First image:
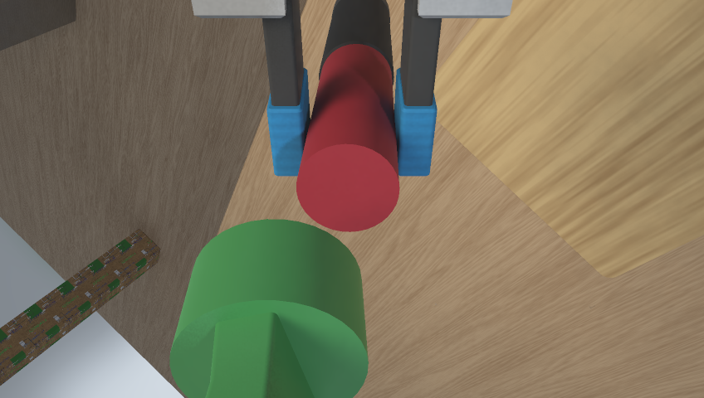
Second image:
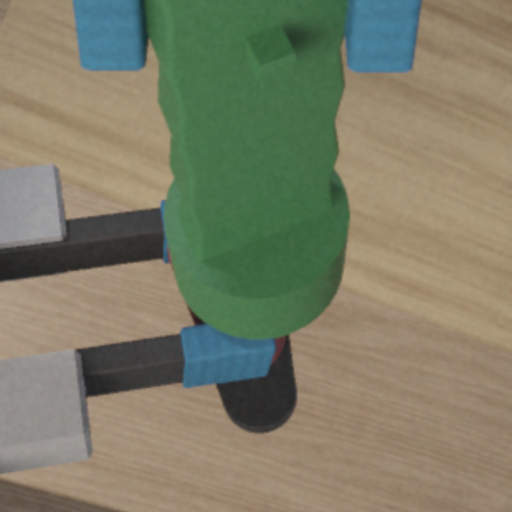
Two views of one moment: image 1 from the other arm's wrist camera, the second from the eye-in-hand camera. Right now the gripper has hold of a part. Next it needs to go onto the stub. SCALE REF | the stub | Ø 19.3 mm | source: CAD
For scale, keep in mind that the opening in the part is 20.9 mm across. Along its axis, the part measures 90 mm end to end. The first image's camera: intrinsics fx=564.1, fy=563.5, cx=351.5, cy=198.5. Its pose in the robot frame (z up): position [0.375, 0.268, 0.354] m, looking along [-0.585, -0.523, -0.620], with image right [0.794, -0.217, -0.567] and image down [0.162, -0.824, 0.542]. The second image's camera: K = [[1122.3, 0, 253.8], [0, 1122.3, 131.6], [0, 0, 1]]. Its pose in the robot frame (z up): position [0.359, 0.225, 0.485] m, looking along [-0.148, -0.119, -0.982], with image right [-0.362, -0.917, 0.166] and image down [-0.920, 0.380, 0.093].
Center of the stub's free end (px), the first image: [347, 190]
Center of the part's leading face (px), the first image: [278, 283]
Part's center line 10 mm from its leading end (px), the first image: [273, 331]
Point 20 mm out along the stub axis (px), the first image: [342, 257]
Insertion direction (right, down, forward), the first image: [0.03, -0.54, 0.84]
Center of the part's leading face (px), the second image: [258, 258]
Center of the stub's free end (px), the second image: [221, 246]
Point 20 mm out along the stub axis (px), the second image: [210, 204]
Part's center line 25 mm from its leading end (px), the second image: [255, 185]
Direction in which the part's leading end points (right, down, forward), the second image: [0.02, 0.51, 0.86]
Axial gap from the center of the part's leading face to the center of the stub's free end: 19.7 mm
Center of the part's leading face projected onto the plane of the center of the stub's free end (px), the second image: [265, 295]
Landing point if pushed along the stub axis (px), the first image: [292, 215]
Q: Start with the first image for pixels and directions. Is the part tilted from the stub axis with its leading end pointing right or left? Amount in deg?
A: 4.8° left
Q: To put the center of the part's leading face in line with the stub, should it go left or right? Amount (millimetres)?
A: 9.6 mm right
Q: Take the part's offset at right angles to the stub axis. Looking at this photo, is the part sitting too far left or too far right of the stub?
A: It's sitting too far left.
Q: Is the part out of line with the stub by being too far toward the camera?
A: No
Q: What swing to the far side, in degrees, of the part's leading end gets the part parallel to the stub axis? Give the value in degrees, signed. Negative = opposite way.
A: 2.5
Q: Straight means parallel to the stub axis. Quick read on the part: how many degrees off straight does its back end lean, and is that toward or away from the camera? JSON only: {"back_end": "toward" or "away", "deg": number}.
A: {"back_end": "away", "deg": 2.5}
